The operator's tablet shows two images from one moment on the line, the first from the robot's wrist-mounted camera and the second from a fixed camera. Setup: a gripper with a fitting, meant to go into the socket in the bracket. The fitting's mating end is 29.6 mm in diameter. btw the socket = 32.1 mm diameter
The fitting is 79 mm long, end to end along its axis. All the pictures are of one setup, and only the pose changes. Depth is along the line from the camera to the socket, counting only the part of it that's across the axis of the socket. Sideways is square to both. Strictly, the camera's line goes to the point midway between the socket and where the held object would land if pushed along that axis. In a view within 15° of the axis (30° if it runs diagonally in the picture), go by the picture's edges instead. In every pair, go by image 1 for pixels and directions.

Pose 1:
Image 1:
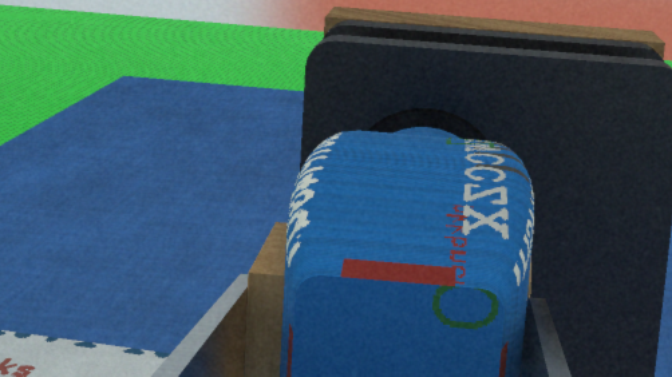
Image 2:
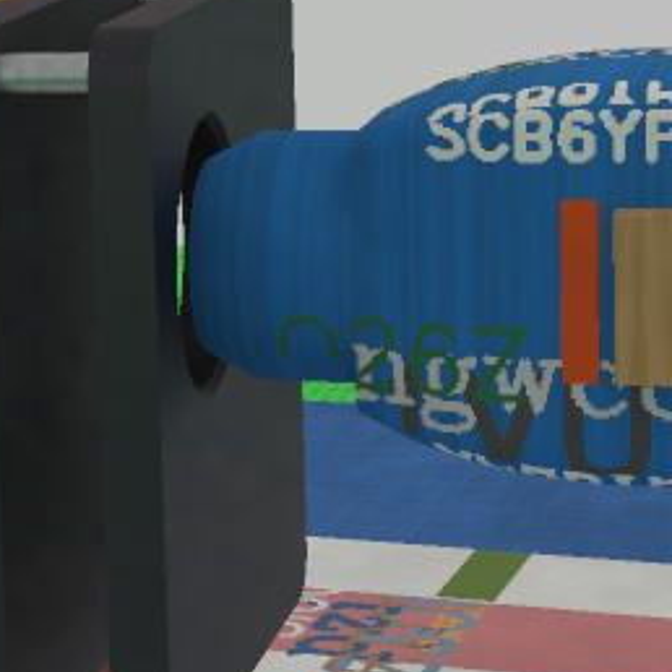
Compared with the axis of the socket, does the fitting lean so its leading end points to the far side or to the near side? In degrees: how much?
0°
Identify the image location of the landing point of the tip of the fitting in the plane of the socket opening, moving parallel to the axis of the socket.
(423, 184)
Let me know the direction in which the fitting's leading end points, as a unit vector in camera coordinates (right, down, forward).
[0.03, -0.14, 0.99]

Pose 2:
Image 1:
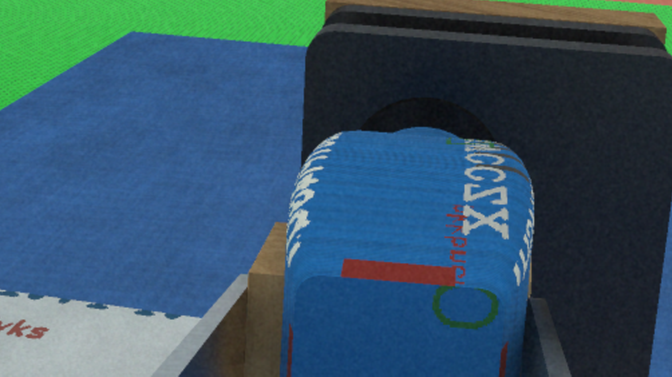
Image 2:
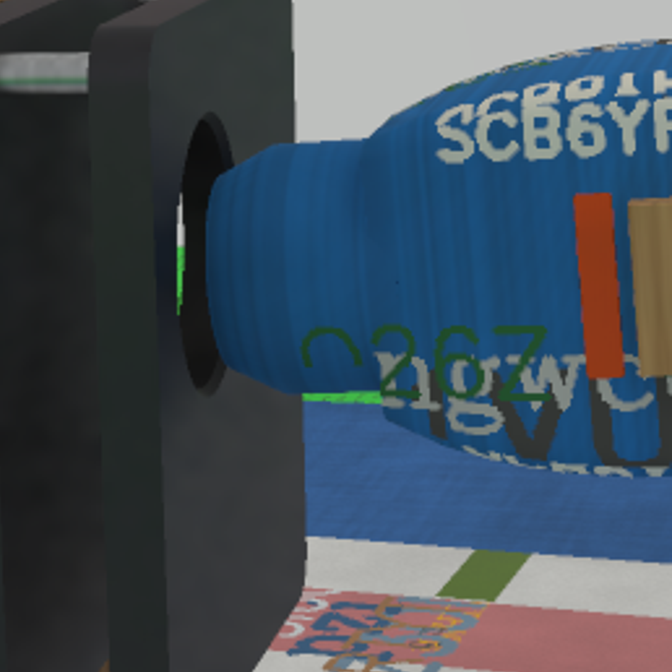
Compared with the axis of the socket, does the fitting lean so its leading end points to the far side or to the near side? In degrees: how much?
far side, 4°
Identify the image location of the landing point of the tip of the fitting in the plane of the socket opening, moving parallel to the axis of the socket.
(424, 180)
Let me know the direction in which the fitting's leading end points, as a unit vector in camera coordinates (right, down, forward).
[0.03, -0.14, 0.99]

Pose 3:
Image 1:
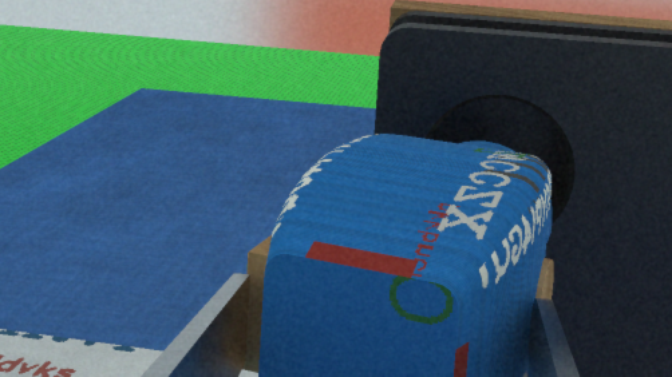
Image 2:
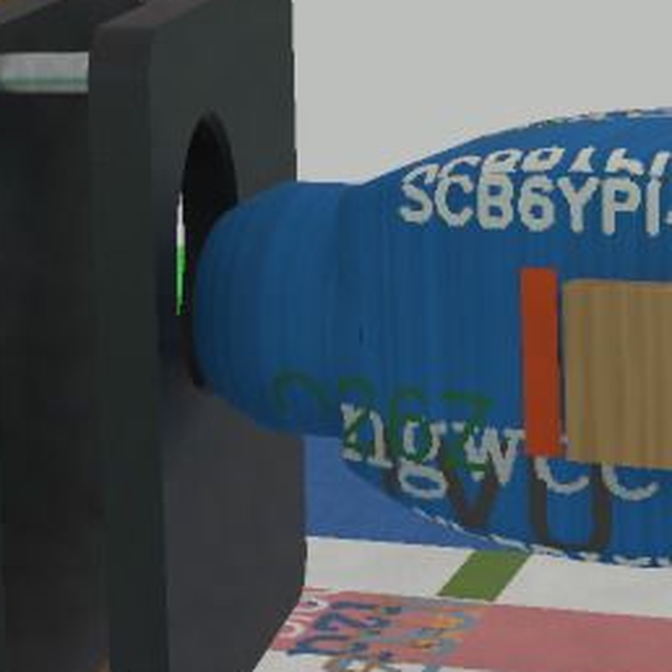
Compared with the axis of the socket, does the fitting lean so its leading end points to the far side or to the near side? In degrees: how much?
far side, 3°
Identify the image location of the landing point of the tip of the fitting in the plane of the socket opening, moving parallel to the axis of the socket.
(488, 195)
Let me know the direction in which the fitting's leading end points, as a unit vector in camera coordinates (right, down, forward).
[0.27, -0.08, 0.96]

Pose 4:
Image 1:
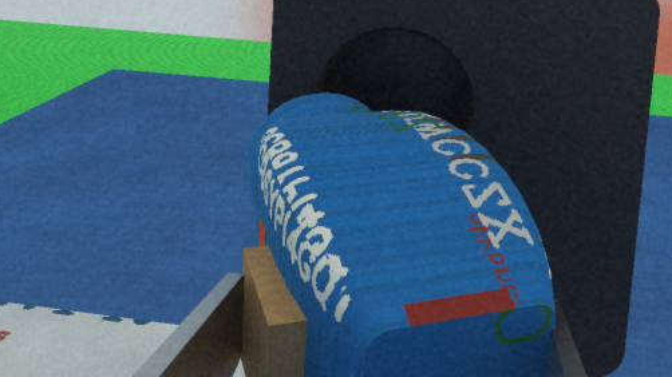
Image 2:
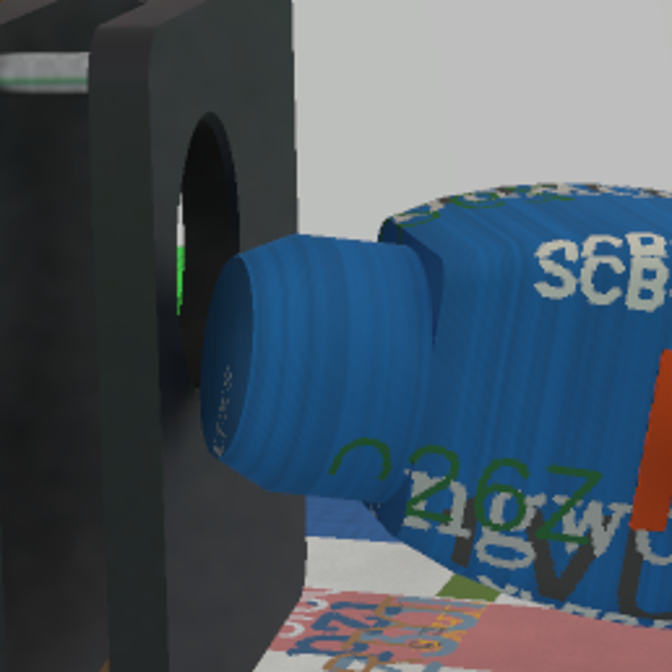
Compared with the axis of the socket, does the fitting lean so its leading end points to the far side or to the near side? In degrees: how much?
near side, 1°
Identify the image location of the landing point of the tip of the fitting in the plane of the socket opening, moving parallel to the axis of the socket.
(313, 138)
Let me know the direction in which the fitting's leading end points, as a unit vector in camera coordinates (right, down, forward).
[-0.37, -0.31, 0.87]

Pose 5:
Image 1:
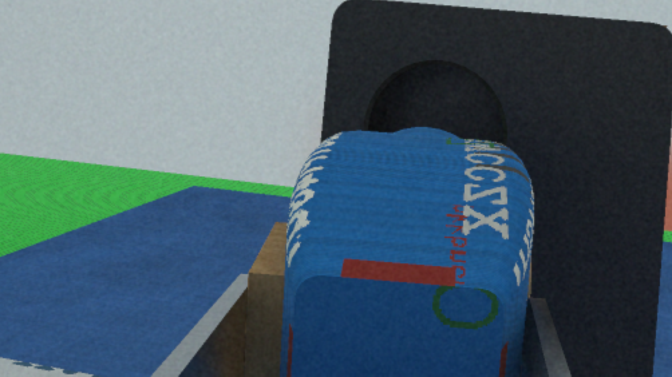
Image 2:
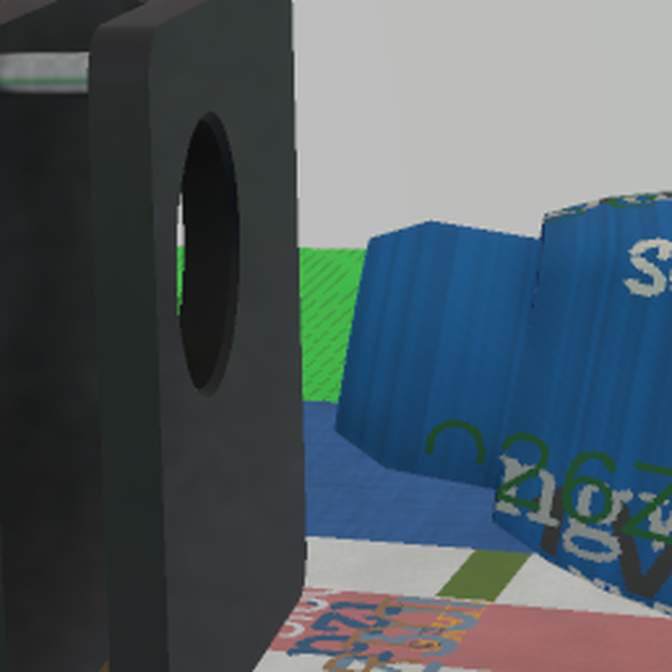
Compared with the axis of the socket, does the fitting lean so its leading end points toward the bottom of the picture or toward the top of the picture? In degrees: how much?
up, 11°
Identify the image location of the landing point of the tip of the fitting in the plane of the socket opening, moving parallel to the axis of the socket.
(433, 173)
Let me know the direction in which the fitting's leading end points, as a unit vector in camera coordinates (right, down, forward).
[0.03, -0.14, 0.99]

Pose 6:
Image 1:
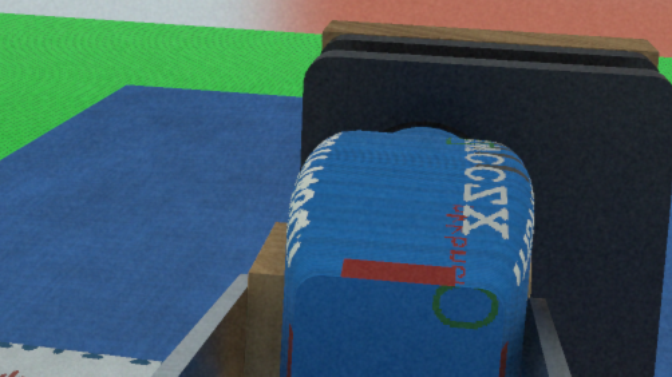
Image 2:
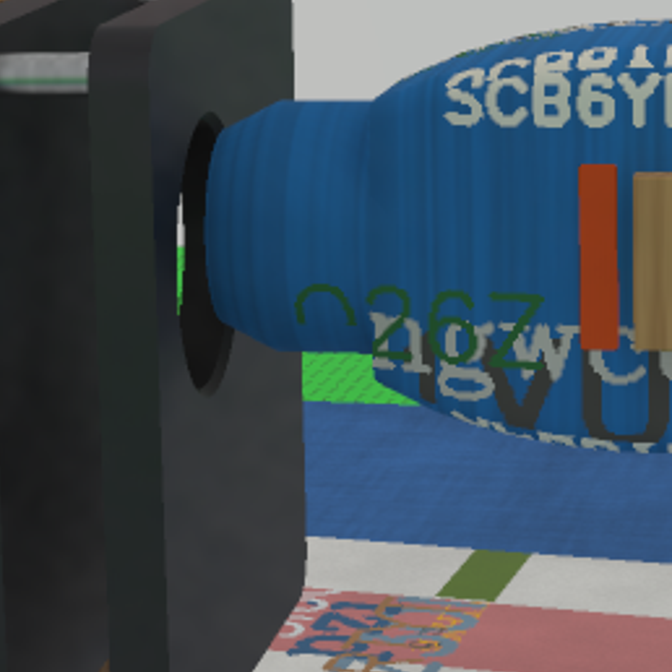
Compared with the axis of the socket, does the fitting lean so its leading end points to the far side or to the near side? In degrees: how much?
0°
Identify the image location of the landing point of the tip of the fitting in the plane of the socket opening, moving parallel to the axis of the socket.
(424, 181)
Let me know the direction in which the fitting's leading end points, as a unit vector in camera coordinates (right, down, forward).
[0.03, -0.14, 0.99]
